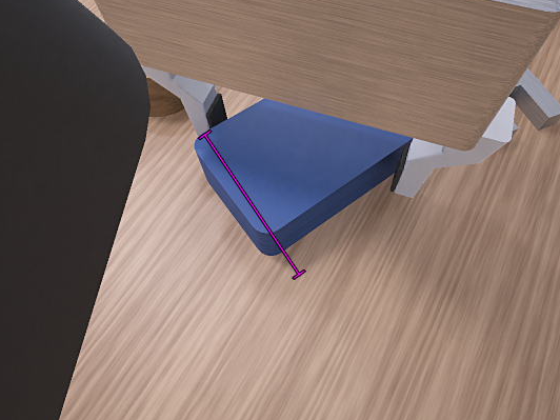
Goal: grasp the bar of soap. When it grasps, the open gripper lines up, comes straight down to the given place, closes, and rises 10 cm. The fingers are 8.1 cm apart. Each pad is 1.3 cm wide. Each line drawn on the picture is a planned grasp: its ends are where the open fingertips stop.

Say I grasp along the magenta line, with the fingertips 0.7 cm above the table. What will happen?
It's held firmly, and lifts cleanly.
